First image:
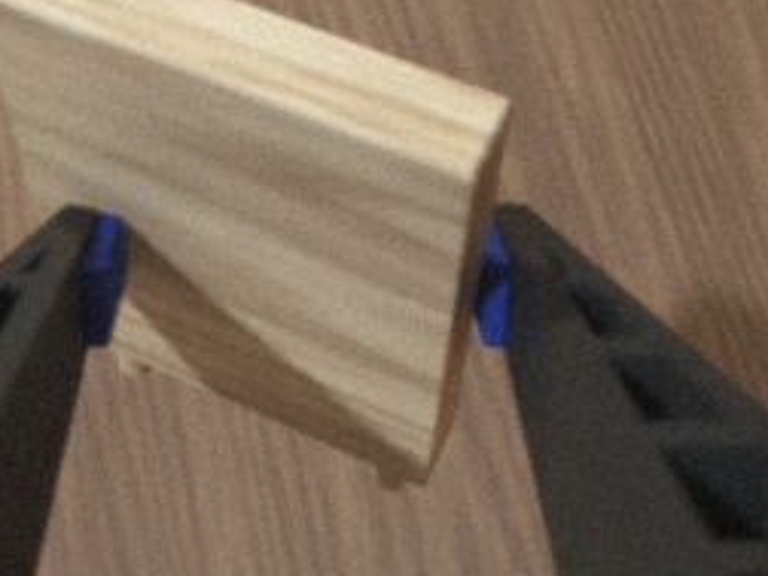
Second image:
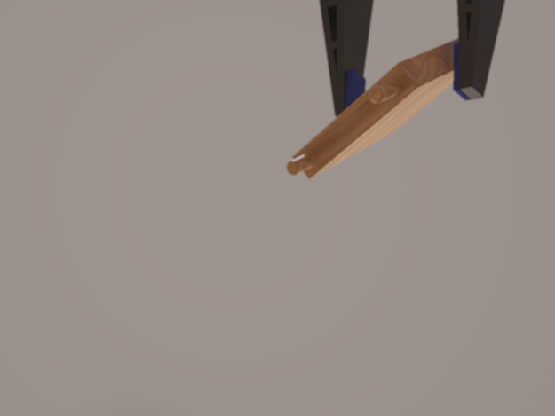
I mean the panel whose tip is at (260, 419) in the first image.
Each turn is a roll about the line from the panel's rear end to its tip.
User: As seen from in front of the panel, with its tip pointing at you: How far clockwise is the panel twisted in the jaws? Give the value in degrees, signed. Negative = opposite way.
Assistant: -26
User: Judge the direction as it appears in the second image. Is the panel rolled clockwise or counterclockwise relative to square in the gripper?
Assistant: counterclockwise
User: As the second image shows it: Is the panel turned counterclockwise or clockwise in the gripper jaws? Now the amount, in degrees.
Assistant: counterclockwise, 26°
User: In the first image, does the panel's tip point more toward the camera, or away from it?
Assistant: away
